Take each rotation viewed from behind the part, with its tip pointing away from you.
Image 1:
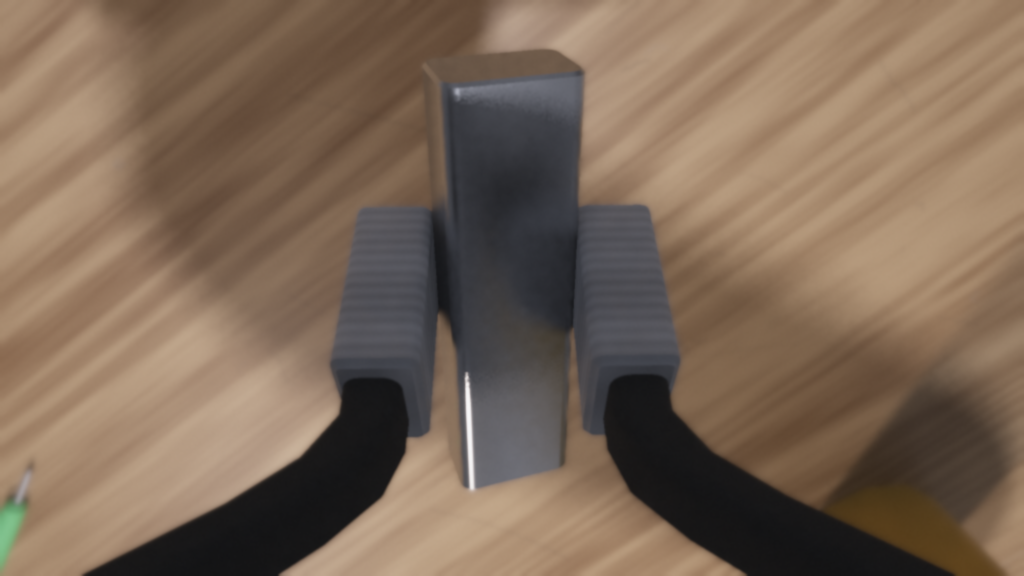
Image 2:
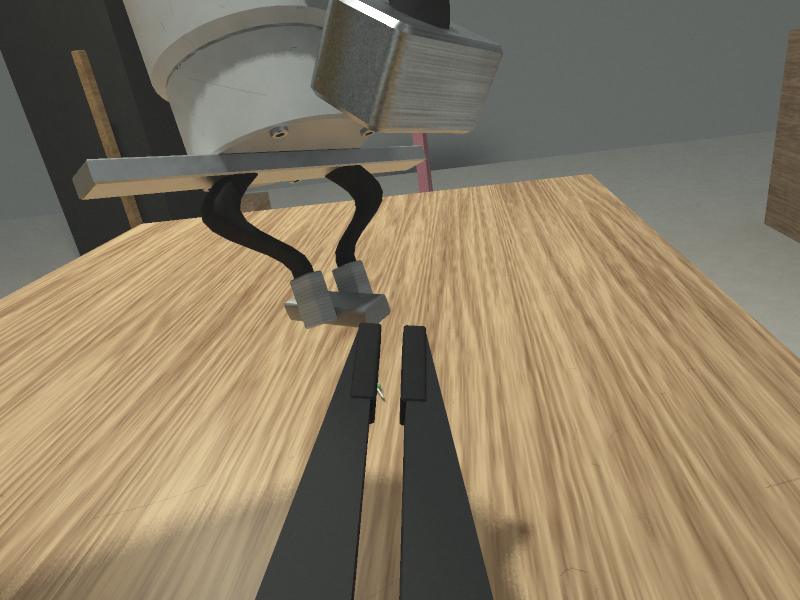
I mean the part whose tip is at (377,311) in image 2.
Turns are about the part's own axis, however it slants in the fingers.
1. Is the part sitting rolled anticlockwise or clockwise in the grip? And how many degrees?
17.3° clockwise
